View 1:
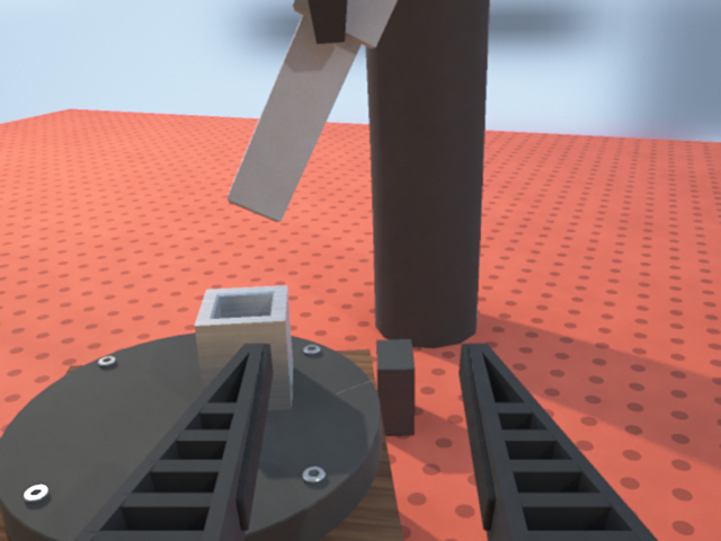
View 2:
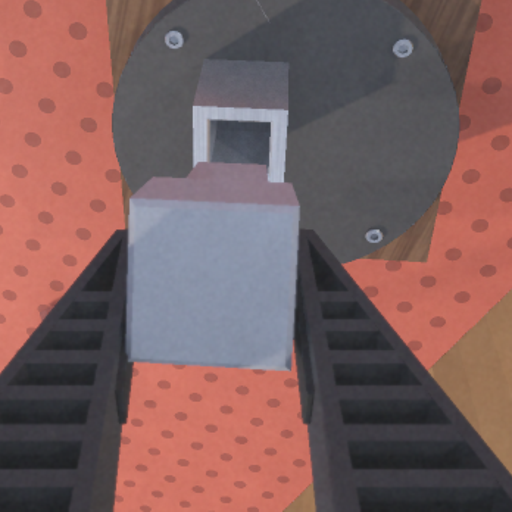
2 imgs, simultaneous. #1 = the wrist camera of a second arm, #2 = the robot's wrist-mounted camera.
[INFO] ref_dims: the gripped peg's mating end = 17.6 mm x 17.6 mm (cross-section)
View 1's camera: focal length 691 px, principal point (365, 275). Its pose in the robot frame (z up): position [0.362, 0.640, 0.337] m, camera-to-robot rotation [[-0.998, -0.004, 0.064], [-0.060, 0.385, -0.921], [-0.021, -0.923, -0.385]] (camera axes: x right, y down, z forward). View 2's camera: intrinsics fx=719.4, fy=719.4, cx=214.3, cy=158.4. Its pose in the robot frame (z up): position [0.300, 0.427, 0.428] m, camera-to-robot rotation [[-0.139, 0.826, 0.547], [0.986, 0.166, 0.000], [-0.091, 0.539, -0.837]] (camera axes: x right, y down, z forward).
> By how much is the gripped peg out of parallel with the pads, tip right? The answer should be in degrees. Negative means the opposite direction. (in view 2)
+3
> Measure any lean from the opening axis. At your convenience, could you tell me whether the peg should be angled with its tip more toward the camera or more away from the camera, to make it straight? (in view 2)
Toward
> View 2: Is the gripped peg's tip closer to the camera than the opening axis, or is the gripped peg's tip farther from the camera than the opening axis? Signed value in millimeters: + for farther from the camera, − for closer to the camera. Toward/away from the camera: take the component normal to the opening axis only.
-6.4
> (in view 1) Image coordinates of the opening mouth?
(243, 304)
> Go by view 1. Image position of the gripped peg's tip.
(254, 204)
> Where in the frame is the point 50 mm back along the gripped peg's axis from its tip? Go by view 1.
(319, 55)
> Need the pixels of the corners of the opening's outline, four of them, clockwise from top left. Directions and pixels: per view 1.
(218, 294), (273, 291), (270, 314), (212, 318)
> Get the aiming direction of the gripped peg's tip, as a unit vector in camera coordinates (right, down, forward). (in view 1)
[-0.43, 0.84, 0.34]
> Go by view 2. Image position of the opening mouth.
(239, 148)
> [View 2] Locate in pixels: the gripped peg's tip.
(230, 196)
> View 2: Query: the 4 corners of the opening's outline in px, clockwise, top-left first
(209, 120), (271, 123), (268, 175), (209, 172)
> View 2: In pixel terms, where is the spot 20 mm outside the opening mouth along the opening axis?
(234, 185)
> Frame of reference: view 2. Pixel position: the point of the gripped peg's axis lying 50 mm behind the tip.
(221, 236)
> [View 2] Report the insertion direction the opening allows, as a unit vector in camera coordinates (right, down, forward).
[0.09, -0.54, 0.84]
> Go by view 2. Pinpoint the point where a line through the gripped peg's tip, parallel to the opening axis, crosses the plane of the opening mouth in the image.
(239, 130)
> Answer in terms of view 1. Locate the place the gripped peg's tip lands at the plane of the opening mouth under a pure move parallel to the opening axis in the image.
(263, 303)
